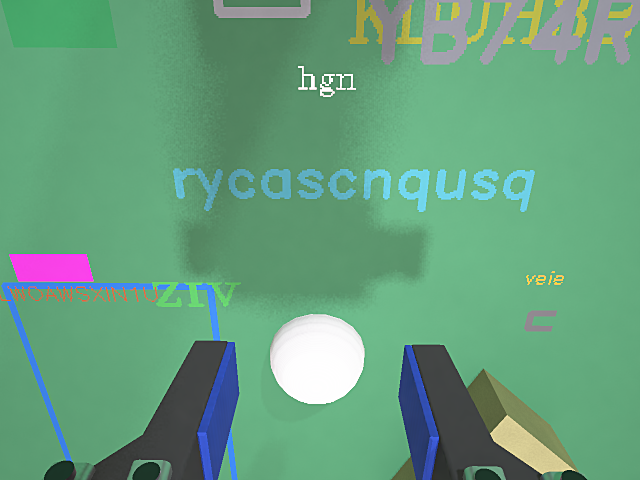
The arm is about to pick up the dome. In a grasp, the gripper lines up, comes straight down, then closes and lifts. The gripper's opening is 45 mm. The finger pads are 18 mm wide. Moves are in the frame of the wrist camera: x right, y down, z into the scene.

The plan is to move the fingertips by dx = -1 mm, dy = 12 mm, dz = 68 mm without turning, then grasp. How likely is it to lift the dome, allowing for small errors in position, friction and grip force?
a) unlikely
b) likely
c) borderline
c

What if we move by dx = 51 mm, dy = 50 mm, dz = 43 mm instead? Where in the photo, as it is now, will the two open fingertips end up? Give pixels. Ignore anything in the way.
[393, 463] and [512, 465]

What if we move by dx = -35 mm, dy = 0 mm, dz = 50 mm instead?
[173, 328] and [287, 330]

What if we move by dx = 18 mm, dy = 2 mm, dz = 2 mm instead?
[304, 372] and [465, 375]

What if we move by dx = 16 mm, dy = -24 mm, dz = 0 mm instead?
[295, 280] and [458, 283]

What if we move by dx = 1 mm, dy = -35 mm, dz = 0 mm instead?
[239, 241] and [402, 244]
